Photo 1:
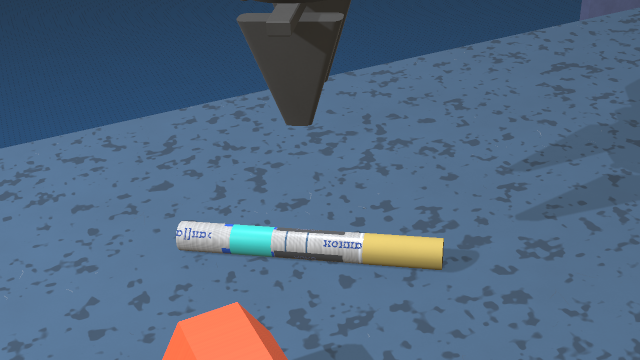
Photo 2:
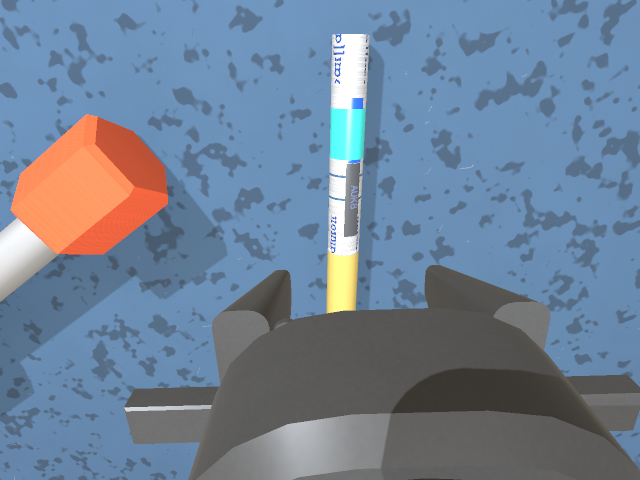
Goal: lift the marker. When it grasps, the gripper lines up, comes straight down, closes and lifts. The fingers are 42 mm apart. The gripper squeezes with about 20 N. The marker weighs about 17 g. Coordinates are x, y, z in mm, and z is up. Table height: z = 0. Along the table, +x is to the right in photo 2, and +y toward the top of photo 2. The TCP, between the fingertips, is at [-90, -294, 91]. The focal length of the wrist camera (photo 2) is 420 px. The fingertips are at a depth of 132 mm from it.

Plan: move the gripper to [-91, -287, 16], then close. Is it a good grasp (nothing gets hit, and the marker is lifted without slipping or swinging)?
No

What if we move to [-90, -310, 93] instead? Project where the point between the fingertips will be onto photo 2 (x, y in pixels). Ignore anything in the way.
[356, 330]

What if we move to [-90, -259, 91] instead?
[362, 173]

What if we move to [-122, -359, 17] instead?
[281, 325]

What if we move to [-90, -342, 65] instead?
[348, 355]

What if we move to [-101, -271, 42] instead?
[323, 175]

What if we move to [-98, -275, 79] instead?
[333, 215]

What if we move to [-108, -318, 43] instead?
[306, 279]
